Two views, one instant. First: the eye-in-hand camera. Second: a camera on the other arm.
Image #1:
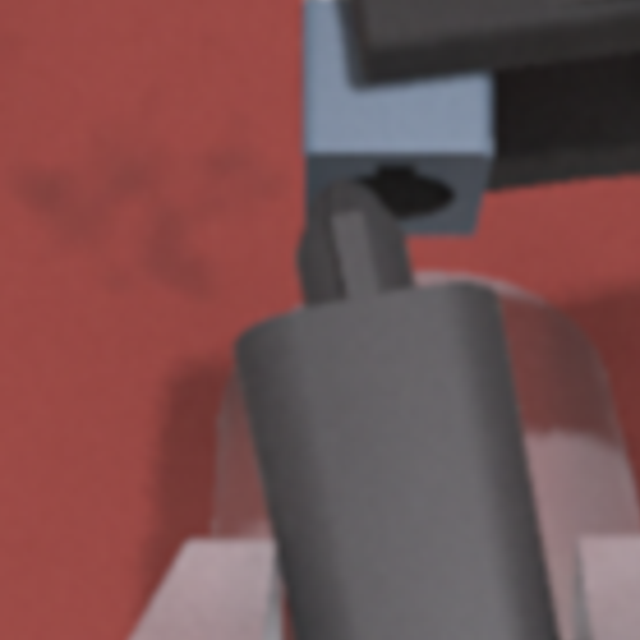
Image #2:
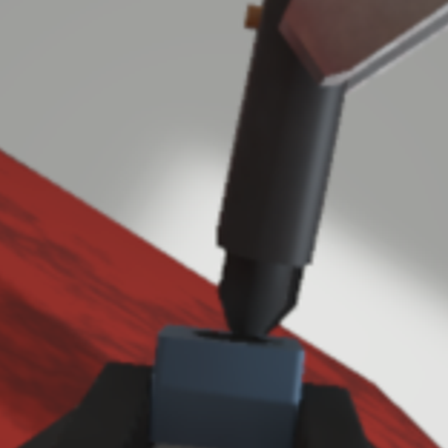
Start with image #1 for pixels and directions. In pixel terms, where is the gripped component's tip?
[340, 196]

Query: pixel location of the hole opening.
[393, 197]

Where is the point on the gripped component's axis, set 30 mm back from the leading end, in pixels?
[415, 578]

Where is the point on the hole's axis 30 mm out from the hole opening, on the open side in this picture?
[396, 589]

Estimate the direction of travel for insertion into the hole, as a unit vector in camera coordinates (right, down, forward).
[0.00, -0.99, 0.14]

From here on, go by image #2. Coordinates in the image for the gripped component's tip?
[244, 330]

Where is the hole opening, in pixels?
[231, 337]

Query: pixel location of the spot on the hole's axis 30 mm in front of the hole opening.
[259, 81]

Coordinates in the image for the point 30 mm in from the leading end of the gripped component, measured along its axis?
[294, 82]

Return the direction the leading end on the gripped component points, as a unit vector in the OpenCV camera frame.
[-0.18, 0.96, 0.20]

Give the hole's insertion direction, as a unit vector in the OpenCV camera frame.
[-0.11, 0.99, 0.03]

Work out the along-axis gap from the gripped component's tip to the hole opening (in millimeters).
0.6 mm

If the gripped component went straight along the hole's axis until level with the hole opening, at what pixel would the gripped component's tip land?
[244, 334]

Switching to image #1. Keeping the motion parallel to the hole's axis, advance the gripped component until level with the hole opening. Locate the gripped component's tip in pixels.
[340, 189]

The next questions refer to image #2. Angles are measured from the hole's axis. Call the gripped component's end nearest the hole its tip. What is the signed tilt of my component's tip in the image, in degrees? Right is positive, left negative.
-5°

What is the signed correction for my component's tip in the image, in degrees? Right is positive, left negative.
5°

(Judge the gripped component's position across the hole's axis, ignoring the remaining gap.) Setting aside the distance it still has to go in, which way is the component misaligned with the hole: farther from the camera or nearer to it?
Farther

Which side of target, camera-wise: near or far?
Far.

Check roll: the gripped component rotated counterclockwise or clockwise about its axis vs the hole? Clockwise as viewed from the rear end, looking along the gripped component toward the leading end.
counterclockwise

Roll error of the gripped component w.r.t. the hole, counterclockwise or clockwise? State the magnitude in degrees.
counterclockwise, 3°

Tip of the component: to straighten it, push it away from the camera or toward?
Toward

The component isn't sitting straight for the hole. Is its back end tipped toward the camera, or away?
Toward
